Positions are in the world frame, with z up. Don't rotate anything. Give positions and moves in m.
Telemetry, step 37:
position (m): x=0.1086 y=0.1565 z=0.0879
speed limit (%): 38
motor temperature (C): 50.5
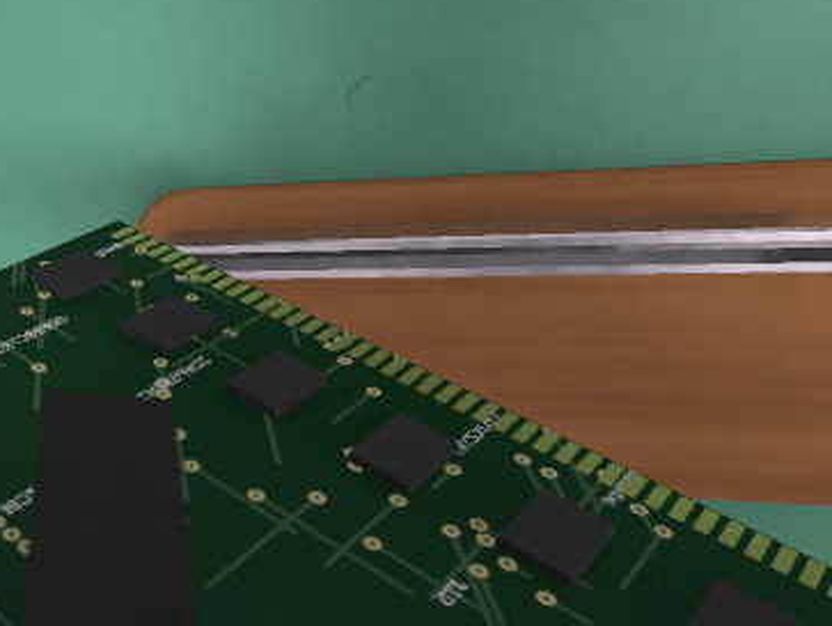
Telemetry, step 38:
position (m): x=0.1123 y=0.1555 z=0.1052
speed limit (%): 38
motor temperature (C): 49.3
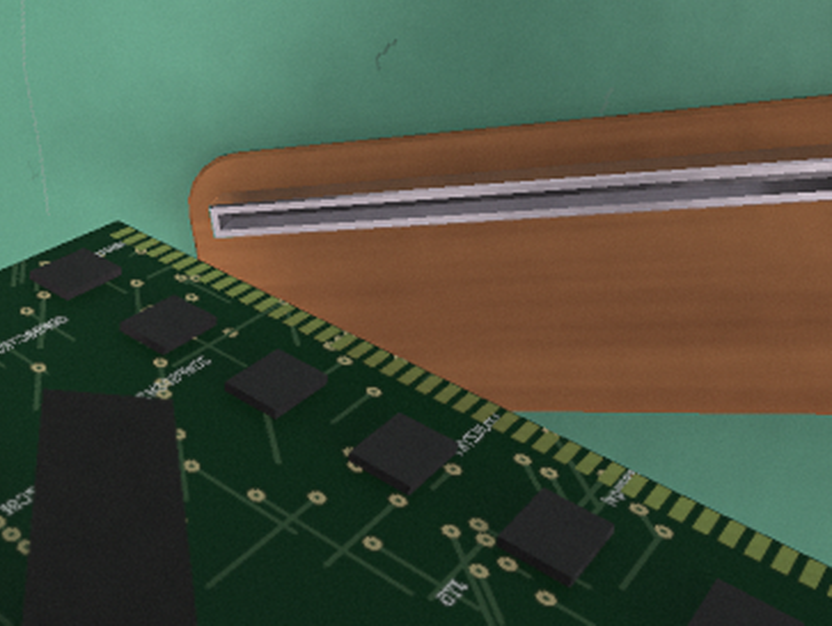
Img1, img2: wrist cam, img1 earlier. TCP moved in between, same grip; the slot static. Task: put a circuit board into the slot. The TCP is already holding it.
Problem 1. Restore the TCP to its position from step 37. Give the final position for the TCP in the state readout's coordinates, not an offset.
x=0.1086 y=0.1565 z=0.0879
